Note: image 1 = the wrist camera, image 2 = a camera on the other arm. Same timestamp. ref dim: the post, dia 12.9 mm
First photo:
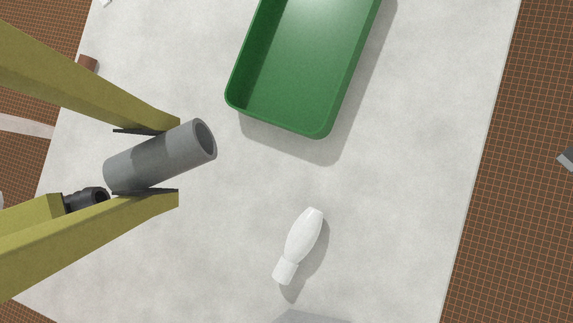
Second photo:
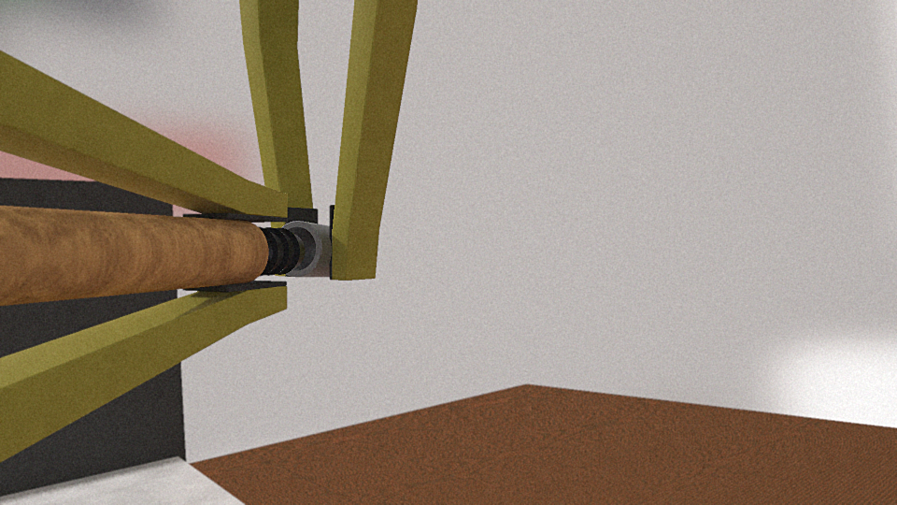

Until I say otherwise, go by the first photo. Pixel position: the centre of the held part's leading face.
(118, 177)
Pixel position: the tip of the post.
(101, 198)
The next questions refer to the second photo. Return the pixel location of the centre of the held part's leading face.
(296, 248)
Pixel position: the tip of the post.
(289, 251)
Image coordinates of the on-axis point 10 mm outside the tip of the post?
(308, 250)
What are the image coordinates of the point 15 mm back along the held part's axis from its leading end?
(320, 251)
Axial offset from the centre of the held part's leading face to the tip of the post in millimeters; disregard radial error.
11.4 mm
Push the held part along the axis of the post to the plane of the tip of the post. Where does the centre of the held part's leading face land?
(273, 249)
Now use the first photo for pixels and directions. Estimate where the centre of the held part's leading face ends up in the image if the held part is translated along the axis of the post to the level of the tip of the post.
(96, 186)
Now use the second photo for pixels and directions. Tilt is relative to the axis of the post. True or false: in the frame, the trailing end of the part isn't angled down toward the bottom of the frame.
False
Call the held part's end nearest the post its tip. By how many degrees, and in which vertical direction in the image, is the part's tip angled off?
3° up
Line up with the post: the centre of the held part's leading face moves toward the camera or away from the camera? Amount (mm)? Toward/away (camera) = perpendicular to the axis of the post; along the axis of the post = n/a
5.2 mm toward
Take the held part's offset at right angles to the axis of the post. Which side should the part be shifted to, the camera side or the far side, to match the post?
The camera side, 5.2 mm.
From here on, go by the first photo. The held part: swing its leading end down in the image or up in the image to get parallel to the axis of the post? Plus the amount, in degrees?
1° up
